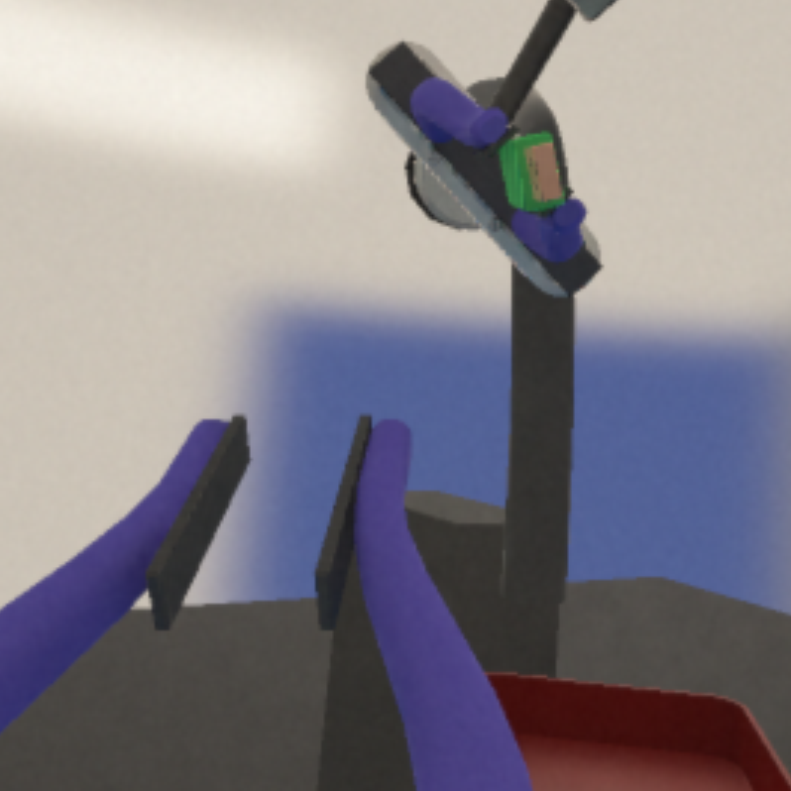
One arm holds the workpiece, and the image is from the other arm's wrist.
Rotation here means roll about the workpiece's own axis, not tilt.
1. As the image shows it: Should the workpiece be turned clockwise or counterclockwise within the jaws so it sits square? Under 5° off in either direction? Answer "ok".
counterclockwise

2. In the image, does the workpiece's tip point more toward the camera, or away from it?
toward
